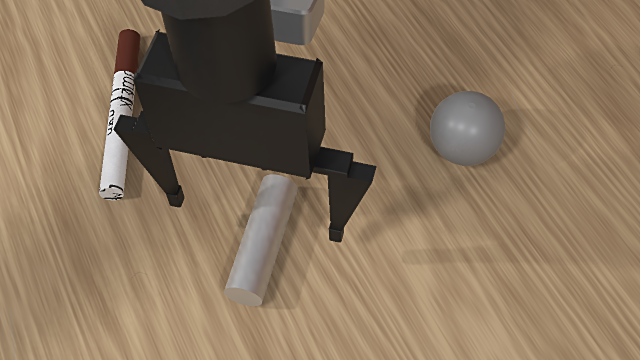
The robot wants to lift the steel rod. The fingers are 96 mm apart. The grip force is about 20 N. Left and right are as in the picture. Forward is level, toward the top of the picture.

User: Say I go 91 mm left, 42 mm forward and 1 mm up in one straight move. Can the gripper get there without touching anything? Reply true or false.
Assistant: true
